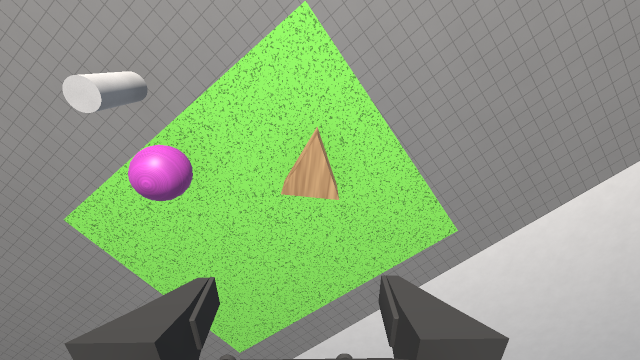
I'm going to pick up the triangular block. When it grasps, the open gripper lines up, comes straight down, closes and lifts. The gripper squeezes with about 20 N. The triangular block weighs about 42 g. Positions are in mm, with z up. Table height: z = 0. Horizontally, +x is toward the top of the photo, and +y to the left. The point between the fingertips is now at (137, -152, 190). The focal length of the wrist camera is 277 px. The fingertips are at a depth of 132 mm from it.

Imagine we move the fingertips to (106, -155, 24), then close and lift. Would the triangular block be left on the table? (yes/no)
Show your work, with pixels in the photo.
Open fingertips: (276, 193) and (348, 193)
Their height above the table: 24 mm
Way in: clear.
The fingers overlap it by 11 mm from their tips.
Width at the pads: 59 mm
Once gripped, the pads press on it head-on.
Weight: about 42 g
Center of mass: (312, 171), 21 mm horizontally from the middle of where it's gripped
The pads can hold that.
Answer: no

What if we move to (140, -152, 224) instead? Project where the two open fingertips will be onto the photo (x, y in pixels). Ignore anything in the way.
(184, 357) and (399, 354)

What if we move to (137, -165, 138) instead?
(264, 229) and (382, 227)

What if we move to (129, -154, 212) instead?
(208, 346) and (394, 344)

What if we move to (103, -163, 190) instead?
(247, 338) and (393, 337)

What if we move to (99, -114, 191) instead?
(154, 348) and (301, 346)

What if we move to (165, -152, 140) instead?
(238, 191) and (366, 190)

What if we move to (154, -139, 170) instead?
(199, 236) and (349, 235)
